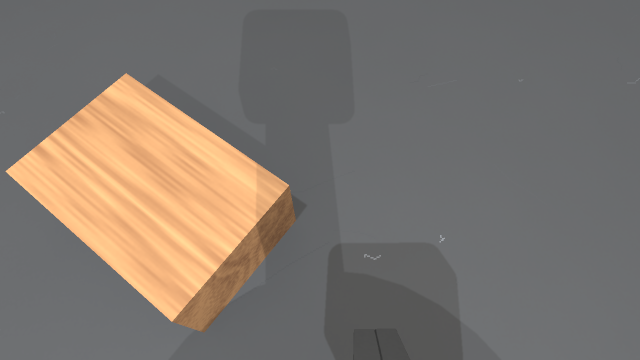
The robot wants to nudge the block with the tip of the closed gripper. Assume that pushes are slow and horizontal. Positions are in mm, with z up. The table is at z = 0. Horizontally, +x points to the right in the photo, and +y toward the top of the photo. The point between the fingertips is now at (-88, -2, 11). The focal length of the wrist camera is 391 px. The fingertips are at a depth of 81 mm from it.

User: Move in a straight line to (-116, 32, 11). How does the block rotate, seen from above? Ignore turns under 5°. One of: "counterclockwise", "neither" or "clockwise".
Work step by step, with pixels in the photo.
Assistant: The push goes from (372, 358) to (252, 206).
In the photo, it goes mostly up.
The center of mass is at (163, 198).
The push's line passes right of the center of mass.
Pushing up, right of the center of mass, turns it counterclockwise.
Answer: counterclockwise
